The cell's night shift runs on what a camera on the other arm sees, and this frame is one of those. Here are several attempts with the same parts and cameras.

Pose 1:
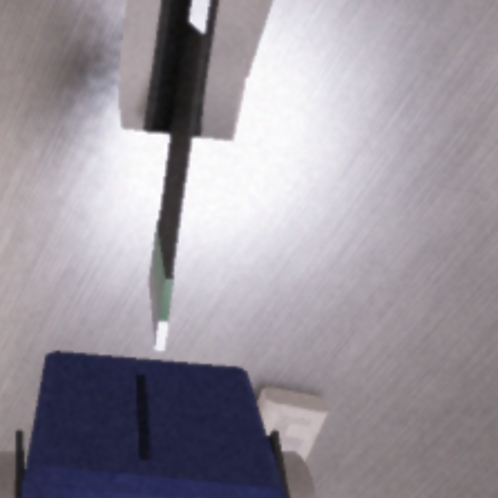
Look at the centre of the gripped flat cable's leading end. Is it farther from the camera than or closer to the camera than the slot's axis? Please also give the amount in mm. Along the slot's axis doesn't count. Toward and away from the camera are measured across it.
0.1 mm closer
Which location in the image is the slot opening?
(142, 412)
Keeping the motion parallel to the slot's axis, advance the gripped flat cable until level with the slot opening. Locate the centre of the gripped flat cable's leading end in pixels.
(141, 412)

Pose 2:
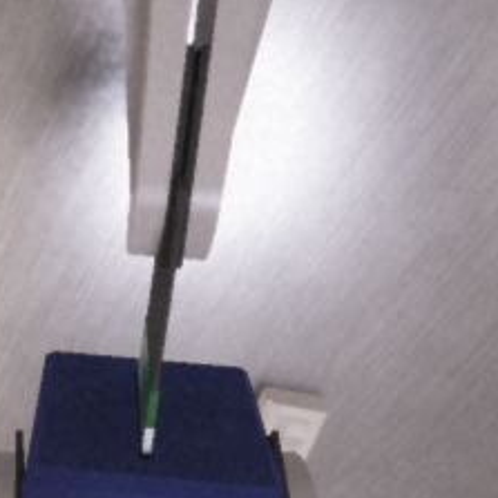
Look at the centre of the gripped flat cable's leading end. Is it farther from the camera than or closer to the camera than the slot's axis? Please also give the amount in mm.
0.0 mm
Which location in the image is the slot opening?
(142, 412)
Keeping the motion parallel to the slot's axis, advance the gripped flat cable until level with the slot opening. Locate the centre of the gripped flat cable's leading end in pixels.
(142, 412)

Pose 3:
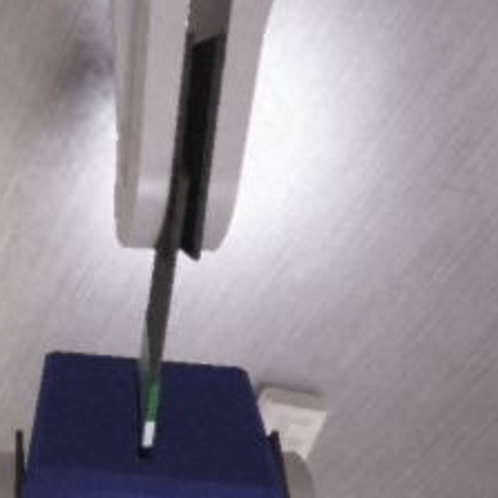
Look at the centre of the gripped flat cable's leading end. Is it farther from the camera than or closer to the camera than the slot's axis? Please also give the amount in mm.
0.1 mm closer
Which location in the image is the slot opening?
(142, 412)
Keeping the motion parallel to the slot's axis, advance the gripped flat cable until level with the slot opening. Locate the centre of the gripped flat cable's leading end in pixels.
(142, 412)

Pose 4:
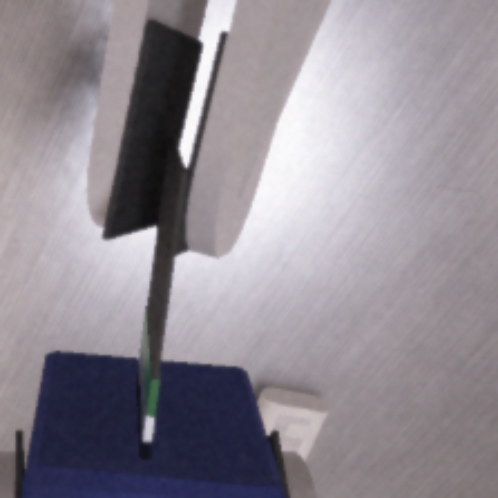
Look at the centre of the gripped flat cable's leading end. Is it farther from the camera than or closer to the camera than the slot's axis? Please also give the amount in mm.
0.2 mm closer
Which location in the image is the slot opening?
(142, 412)
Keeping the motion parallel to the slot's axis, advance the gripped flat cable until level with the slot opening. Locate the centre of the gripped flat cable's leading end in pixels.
(142, 412)

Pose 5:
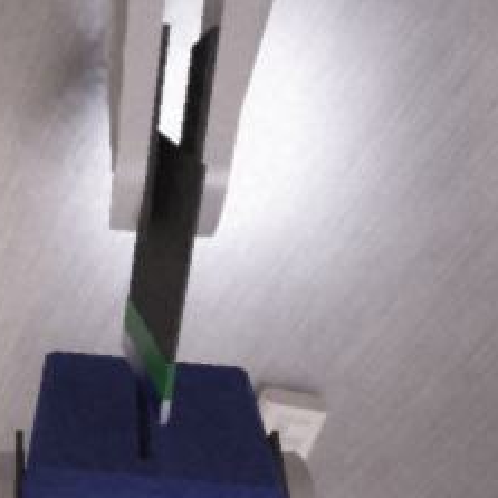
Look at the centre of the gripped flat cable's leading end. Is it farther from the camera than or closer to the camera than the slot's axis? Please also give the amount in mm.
5.0 mm farther
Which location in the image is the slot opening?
(142, 412)
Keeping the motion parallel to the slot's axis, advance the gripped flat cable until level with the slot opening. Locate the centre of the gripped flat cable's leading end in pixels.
(140, 395)

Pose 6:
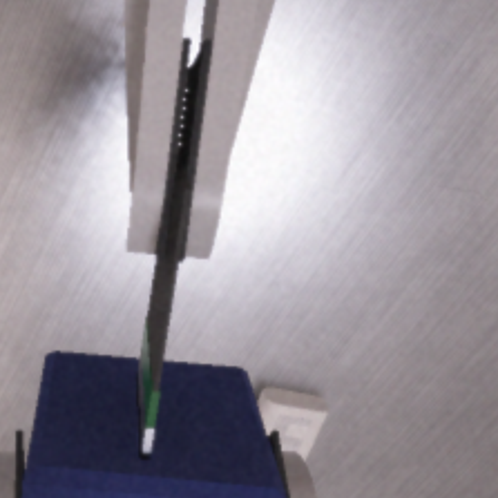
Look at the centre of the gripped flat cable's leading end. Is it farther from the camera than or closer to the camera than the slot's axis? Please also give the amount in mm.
0.2 mm closer
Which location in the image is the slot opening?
(142, 412)
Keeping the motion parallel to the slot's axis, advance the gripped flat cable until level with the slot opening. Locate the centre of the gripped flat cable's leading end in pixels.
(142, 412)

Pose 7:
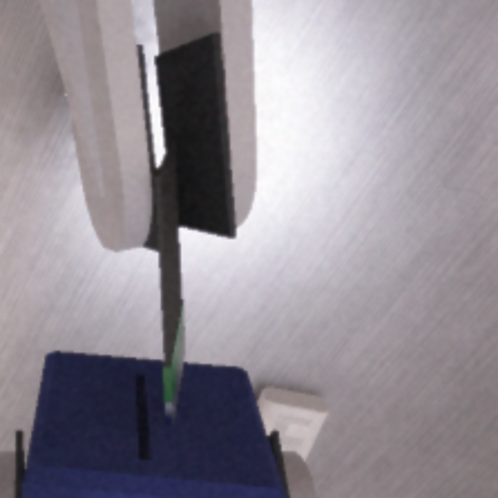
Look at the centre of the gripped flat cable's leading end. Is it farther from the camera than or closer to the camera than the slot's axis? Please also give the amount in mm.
8.2 mm farther
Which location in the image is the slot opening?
(142, 412)
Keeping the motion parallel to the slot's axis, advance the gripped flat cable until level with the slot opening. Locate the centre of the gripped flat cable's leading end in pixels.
(175, 391)

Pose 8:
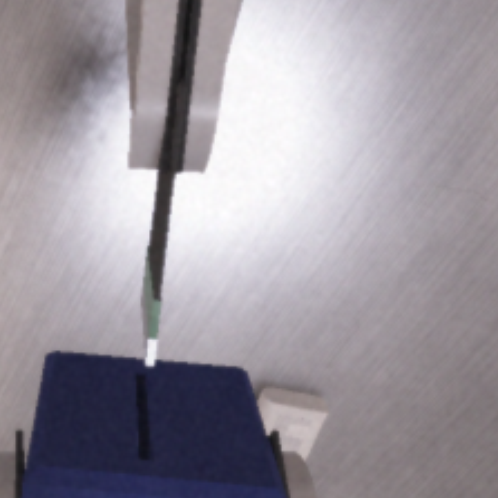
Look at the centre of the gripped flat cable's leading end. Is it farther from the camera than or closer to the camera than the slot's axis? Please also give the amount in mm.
7.2 mm farther
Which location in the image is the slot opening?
(142, 412)
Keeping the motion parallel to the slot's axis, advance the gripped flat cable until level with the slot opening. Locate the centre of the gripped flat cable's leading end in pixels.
(138, 388)
